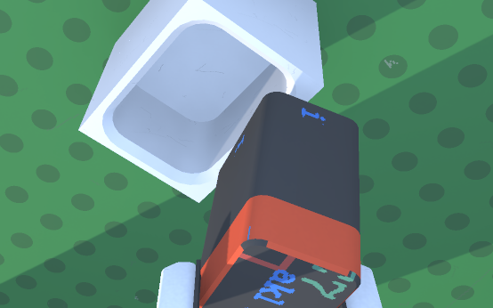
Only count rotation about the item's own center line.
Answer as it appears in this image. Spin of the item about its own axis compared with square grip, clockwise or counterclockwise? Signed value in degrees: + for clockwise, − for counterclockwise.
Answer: 21
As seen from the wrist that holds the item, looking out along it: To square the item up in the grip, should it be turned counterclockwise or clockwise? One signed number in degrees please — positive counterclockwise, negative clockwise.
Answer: 21
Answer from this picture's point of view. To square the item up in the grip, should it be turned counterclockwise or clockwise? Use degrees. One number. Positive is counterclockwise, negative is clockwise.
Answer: 21
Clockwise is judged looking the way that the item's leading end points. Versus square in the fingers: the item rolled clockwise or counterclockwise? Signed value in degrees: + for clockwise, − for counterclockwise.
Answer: 21
